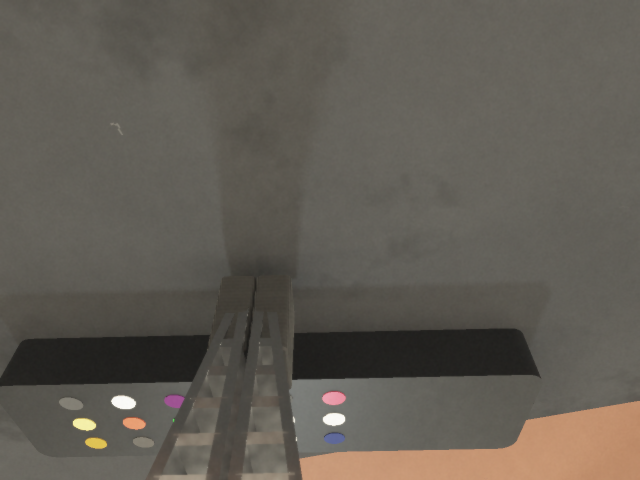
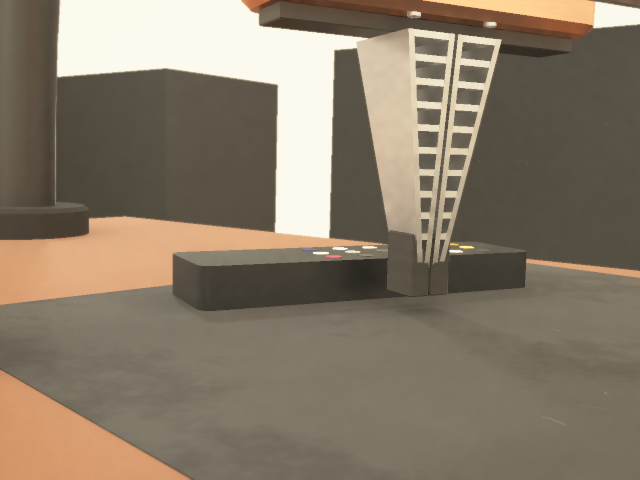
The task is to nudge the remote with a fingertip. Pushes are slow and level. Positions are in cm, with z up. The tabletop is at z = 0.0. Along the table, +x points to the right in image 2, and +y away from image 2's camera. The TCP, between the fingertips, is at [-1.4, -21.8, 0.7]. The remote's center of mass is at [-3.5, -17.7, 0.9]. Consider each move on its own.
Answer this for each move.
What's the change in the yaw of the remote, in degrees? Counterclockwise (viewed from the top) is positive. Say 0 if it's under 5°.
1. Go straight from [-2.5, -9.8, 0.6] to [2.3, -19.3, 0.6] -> -41
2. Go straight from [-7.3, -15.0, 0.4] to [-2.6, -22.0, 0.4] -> 45
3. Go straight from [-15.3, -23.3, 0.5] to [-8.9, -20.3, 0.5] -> 0
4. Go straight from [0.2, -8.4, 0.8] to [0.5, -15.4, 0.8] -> -16
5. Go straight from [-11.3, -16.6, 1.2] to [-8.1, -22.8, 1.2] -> 30
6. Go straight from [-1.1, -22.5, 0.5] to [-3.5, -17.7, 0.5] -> 0
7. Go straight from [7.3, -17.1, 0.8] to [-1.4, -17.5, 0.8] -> 16
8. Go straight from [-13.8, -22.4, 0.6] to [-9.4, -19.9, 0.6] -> 0
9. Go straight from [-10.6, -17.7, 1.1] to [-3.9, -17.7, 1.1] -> 12
